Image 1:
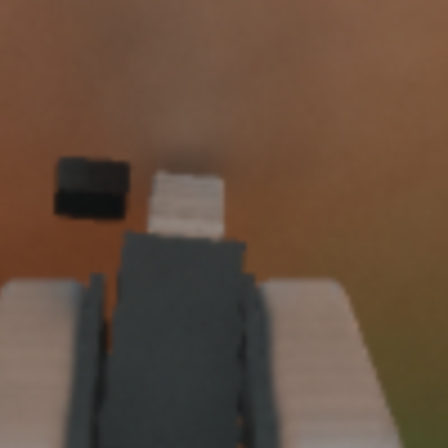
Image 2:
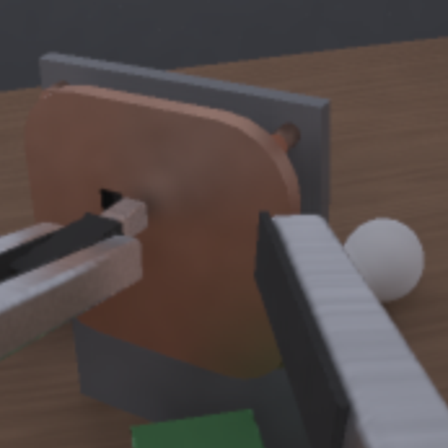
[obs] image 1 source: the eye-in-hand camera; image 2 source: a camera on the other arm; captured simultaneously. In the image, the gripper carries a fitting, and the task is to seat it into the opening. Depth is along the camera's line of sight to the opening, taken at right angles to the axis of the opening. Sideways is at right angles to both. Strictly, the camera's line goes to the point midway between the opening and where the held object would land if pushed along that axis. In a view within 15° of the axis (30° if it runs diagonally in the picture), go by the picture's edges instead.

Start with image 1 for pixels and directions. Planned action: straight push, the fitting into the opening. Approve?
No. Swing the fitting's rear end 2° right, pivoting on its tip. Shift the fitting 8.4 mm left. Then slide it straight in.
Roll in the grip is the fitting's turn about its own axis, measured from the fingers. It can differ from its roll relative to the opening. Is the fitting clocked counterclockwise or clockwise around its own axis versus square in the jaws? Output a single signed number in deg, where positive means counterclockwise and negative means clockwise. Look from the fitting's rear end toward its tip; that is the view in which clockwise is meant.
-4
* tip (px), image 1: [186, 203]
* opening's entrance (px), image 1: [92, 189]
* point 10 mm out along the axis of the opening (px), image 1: [85, 254]
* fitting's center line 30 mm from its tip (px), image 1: [168, 432]
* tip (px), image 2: [136, 211]
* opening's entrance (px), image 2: [112, 202]
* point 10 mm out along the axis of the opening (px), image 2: [86, 221]
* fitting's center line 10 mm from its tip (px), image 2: [109, 231]
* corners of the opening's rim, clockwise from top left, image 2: [99, 187], [122, 193], [124, 218], [102, 212]
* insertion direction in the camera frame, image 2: [0.61, -0.40, 0.69]
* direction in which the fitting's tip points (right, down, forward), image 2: [0.64, -0.39, 0.66]
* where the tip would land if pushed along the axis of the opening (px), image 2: [141, 207]
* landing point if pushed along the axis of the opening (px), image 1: [186, 191]
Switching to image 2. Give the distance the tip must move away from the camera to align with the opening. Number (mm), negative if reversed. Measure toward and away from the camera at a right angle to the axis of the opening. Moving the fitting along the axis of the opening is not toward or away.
6.8
